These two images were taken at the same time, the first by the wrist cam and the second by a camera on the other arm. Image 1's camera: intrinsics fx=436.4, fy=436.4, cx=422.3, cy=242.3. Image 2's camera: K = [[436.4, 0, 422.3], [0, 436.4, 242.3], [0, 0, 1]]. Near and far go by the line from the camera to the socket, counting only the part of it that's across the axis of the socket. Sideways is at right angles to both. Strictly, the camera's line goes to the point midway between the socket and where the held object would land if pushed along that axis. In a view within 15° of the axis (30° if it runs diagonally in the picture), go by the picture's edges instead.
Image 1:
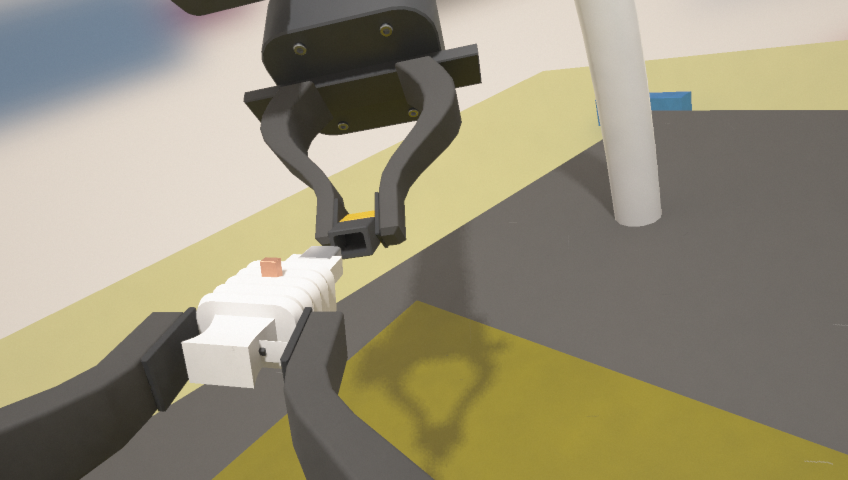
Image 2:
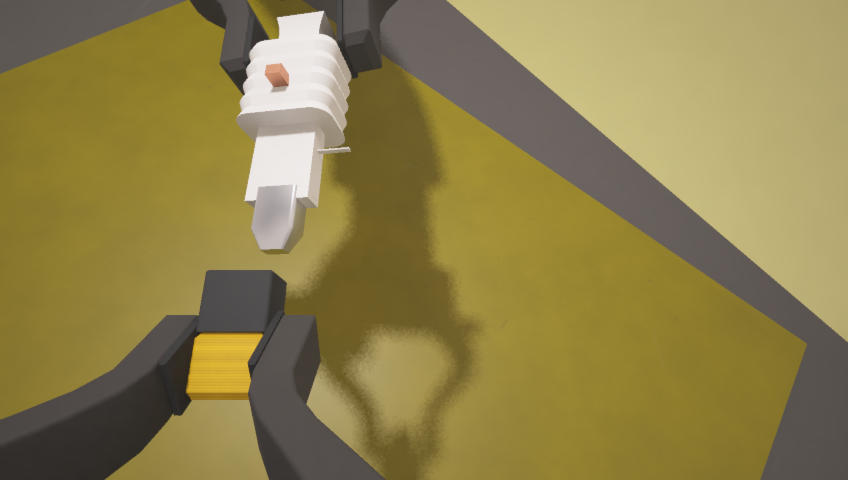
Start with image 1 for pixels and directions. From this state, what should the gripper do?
Turn the held fitting 10 degrees counterclockwise, as seen from its rear end. Shift the held fitting 0.47 cm right and 0.09 cm toward the top of the picture. Then guide it straight in.
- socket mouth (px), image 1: (350, 243)
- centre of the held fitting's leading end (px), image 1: (330, 251)
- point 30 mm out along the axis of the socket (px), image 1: (318, 279)
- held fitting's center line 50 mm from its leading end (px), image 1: (248, 334)
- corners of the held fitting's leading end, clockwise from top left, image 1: (322, 245), (338, 246), (339, 256), (323, 255)
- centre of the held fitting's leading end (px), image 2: (274, 251)
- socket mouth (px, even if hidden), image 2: (248, 276)
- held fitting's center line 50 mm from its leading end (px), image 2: (302, 61)
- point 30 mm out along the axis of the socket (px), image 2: (265, 149)
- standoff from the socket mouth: 0.53 cm
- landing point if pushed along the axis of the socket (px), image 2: (271, 276)
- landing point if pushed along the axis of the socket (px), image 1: (335, 245)
